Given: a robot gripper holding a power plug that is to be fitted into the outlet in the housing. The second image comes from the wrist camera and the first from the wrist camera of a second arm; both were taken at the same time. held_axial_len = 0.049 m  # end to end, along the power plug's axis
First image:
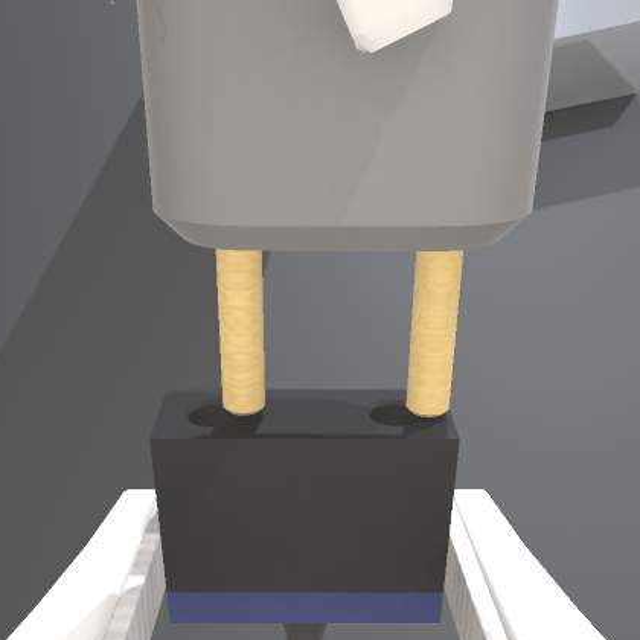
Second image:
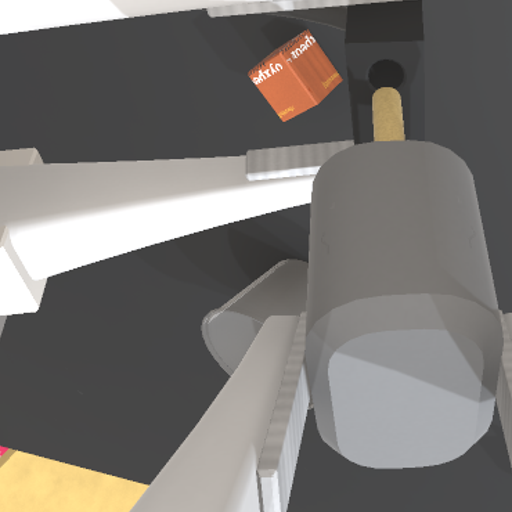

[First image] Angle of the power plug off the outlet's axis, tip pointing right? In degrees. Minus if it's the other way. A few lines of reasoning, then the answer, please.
Tip at (335, 409)
30 mm back along its center line: (342, 93)
If it were straight, that would be at (341, 94)
The difference has a component of 1.3 px right
At about 11.61 px/mm, that's 1.3 / 11.61 = 0.1 mm
Its rear end leans asin(0.1 / 30) = 0° that way
Answer: 0

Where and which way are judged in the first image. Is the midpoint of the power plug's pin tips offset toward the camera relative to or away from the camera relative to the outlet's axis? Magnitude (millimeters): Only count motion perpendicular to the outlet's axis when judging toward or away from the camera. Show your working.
The first image: tip at (335, 409), outlet at (304, 412)
The second image: tip at (387, 147), outlet at (388, 129)
Let g be the gap along the axis, d the offset away from the first image's camera, and s the offset to the right in the first image
s ≈ 3.2 mm
In the first image it looks 0.3 mm out along the axis: 0.89 g + 0.45 d - 0.01 s = 0.3
In the second image it looks -0.2 mm across the axis (right is positive): 1.0 d + 0.03 s = -0.2
Solving: g = 0.5 mm, d = -0.3 mm
Answer: Toward, 0.3 mm

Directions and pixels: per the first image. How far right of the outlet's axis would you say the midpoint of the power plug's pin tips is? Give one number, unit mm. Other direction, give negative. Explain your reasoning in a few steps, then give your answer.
Tip at (335, 409), outlet at (304, 412)
Gap along the axis ≈ 0.5 mm
Pushed straight in, it lands at (335, 414)
Its miss has a component of 31.0 px right
Scale that way ≈ 9.58 px/mm
Offset = 31.0 / 9.58 = 3.2 mm
Answer: 3.2

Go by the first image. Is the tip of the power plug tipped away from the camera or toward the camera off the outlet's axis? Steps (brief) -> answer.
If it were straight, the power plug would be seen about 64° from end-on
It's seen about 66° from end-on
Its rear end leans 66 - 64 = 2° away from the camera, so its tip points toward the camera
Answer: Toward

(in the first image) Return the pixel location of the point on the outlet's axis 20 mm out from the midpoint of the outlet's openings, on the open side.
(303, 218)

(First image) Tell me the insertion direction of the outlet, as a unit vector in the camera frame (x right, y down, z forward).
[0.01, 0.87, 0.50]

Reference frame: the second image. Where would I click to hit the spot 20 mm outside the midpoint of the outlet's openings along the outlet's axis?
(388, 213)

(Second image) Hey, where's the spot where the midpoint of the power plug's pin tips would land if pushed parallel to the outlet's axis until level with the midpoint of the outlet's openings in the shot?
(387, 145)

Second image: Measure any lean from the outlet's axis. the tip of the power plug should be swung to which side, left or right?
right

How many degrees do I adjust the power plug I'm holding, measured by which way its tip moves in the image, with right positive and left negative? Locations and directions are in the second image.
3°
